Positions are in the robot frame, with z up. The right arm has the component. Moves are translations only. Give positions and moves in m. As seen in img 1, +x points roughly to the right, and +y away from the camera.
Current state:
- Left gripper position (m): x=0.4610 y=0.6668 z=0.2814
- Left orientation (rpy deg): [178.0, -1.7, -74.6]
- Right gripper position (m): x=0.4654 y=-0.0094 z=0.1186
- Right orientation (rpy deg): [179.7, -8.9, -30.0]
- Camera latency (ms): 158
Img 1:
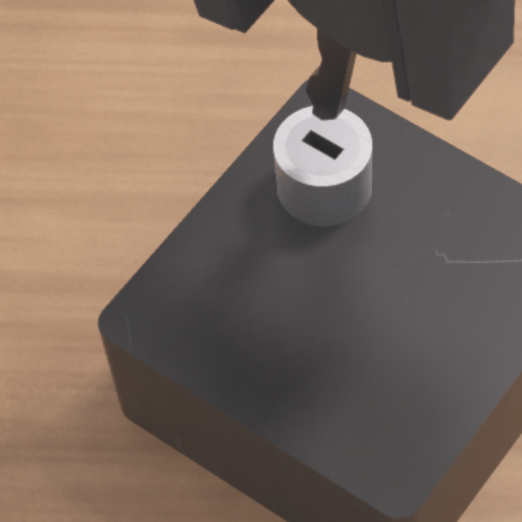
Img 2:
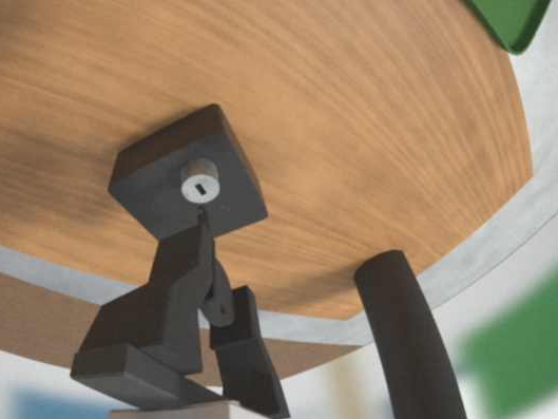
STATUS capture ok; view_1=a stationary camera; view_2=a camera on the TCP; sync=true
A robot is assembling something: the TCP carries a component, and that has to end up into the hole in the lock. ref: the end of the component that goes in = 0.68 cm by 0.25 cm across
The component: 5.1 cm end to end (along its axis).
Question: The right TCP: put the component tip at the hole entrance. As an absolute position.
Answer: x=0.4653 y=-0.0085 z=0.1081
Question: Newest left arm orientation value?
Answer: [178.0, -1.7, -74.6]
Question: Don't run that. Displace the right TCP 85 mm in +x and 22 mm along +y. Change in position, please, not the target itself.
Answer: x=0.0850 y=0.0220 z=0.0000
